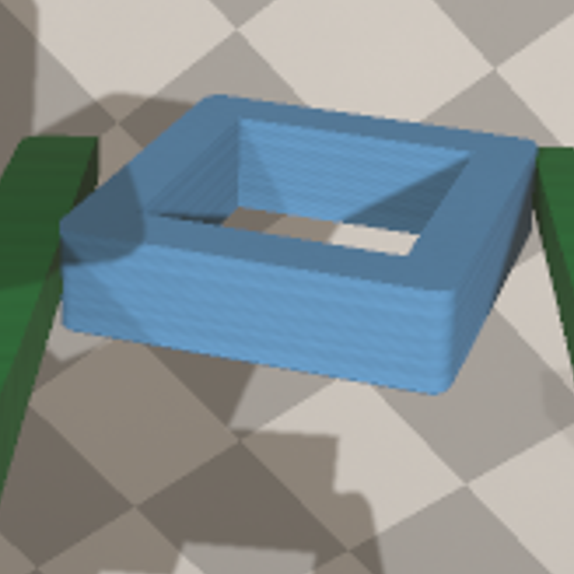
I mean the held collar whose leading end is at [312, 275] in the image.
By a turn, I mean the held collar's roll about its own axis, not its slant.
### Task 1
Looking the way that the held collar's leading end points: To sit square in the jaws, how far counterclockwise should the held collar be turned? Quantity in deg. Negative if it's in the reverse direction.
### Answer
18

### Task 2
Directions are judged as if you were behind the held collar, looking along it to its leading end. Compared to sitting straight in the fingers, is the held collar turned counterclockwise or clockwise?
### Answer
clockwise
